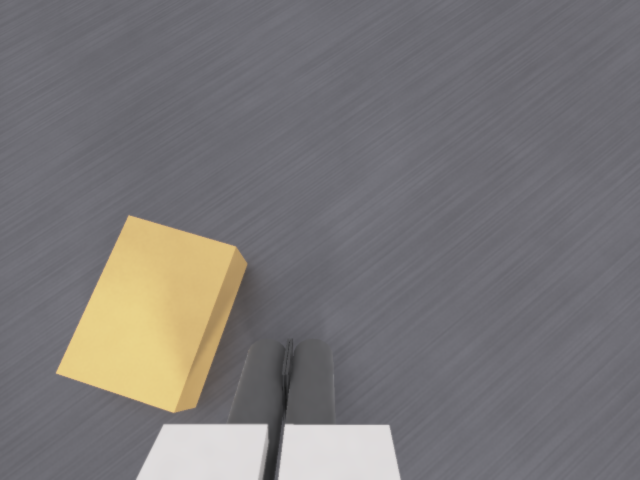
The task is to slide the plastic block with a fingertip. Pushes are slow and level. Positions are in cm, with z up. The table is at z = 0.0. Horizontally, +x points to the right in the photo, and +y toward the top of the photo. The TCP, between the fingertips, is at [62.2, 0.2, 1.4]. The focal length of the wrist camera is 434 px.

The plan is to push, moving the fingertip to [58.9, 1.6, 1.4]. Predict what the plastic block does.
It slides along with almost no turn.

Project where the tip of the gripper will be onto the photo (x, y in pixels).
[186, 320]

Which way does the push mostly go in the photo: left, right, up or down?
left

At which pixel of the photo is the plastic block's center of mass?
[162, 312]
